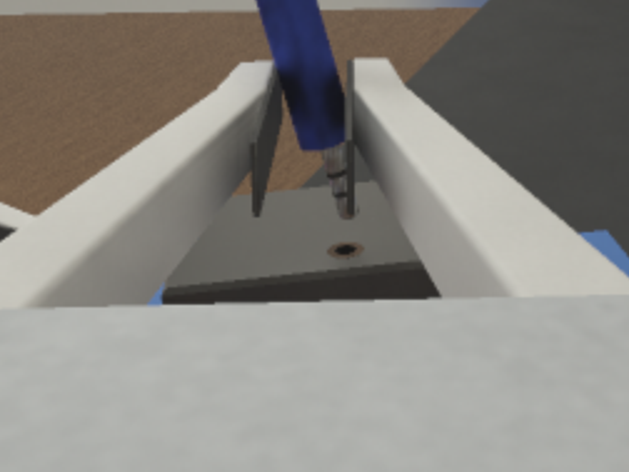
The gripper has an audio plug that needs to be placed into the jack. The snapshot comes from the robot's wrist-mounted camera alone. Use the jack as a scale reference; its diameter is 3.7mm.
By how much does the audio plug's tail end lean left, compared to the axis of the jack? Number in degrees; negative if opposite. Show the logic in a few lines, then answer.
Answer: Tip at (350, 216)
30 mm back along its center line: (300, 49)
If it were straight, that would be at (335, 44)
The difference has a component of 34.5 px left
At about 6.09 px/mm, that's 34.5 / 6.09 = 5.7 mm
Its tail end leans asin(5.7 / 30) = 11° that way, so its tip points right
So: 11
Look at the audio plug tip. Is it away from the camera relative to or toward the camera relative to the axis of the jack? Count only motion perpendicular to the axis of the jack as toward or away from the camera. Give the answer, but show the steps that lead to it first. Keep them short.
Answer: Tip at (350, 216), jack at (345, 250)
Gap along the axis ≈ 5.0 mm
Pushed straight in, it lands at (352, 244)
Its miss has a component of 5.0 px away from the camera
Scale that way ≈ 2.55 px/mm
Offset = 5.0 / 2.55 = 2.0 mm
So: Away
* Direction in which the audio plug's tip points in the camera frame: [0.27, 0.95, 0.14]
